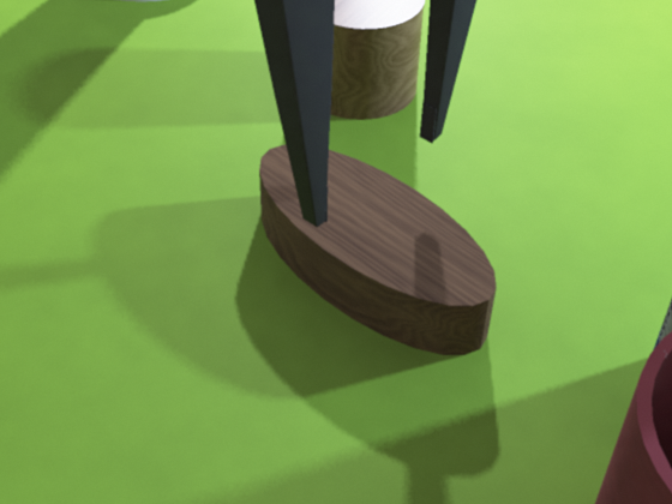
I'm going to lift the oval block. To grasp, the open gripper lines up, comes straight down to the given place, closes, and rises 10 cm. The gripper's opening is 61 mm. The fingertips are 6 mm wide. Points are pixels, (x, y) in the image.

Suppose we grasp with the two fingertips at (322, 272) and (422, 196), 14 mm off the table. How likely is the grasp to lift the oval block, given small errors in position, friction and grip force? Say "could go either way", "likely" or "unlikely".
could go either way
